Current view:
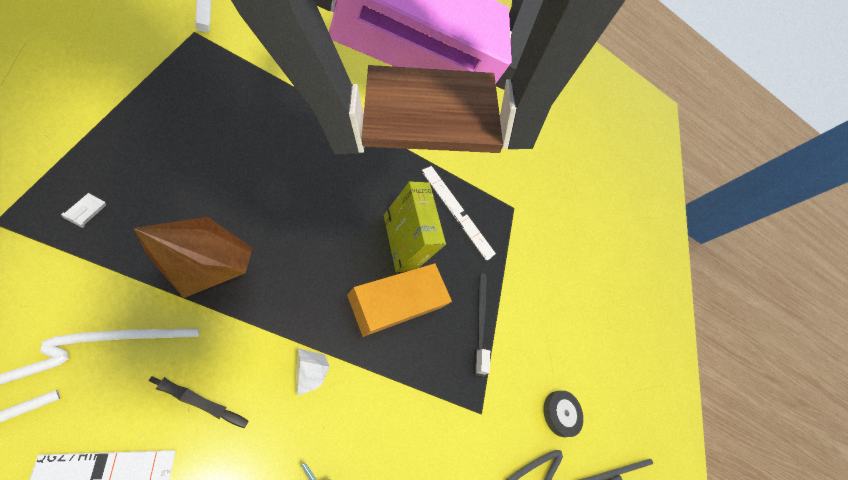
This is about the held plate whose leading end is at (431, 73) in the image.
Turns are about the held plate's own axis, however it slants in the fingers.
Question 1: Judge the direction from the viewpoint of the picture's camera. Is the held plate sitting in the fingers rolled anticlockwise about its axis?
No
